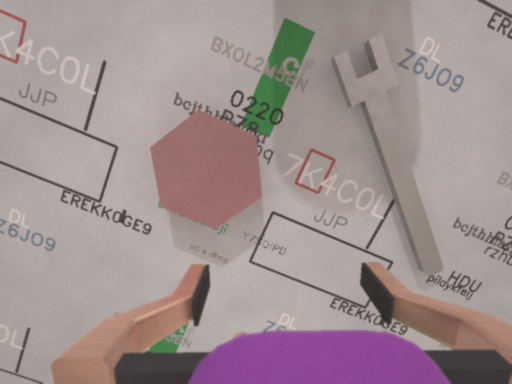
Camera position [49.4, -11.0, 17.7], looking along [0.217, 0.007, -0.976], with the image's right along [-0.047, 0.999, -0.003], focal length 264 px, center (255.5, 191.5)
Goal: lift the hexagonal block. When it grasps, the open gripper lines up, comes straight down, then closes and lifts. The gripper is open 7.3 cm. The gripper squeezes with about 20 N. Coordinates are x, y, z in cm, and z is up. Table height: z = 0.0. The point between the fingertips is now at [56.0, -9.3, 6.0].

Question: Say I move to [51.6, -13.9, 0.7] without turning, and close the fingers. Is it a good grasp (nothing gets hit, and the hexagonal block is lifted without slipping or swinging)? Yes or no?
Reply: Yes

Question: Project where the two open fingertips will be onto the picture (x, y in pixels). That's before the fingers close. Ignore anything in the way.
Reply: [152, 167] and [266, 165]

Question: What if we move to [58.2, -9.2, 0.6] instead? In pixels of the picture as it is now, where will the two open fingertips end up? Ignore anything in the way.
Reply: [224, 263] and [327, 262]
